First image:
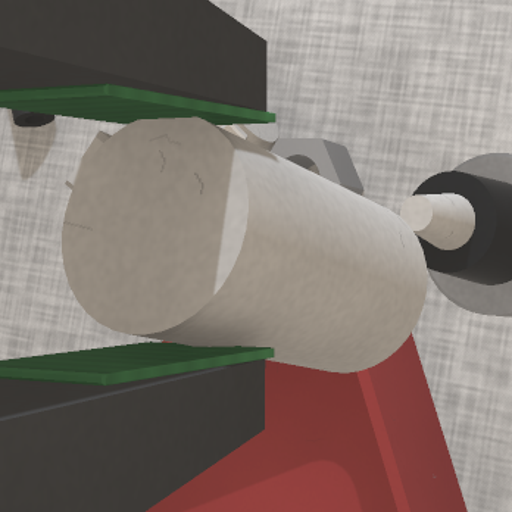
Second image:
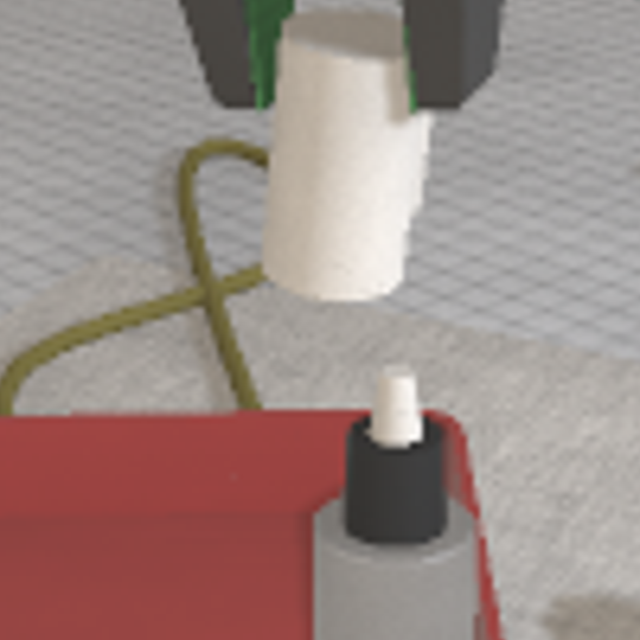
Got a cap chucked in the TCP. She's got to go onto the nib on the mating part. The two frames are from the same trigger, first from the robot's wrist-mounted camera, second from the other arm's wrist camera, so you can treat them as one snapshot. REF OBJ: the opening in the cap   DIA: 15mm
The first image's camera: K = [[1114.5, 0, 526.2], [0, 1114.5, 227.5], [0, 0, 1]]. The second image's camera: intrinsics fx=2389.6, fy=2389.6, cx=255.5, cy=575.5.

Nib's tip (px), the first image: (416, 213)
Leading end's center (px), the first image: (350, 286)
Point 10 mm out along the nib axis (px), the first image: (371, 201)
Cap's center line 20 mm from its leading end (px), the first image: (233, 247)
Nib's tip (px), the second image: (396, 371)
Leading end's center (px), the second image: (331, 272)
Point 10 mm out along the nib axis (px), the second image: (397, 296)
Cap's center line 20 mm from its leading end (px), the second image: (347, 118)
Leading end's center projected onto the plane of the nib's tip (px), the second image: (331, 358)
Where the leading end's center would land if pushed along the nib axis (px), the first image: (404, 292)

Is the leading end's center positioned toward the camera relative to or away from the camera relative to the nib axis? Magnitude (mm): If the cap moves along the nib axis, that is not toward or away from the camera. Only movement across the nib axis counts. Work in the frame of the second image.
3.9 mm away

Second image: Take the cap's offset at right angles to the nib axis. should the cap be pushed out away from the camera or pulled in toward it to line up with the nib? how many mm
pulled in toward the camera, 3.9 mm

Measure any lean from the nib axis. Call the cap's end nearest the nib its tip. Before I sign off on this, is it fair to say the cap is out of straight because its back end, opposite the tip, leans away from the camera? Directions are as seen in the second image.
No

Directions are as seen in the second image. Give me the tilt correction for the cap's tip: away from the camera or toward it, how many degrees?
Toward the camera, 2°

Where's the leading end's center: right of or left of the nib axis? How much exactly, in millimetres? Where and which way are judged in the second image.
8.1 mm left

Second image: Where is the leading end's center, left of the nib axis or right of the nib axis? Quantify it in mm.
8.1 mm left

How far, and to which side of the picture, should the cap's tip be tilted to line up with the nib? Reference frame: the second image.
6° to the right

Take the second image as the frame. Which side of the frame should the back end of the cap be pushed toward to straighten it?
Left

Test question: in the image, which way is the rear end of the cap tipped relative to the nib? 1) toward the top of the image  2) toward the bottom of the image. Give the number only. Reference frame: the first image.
1
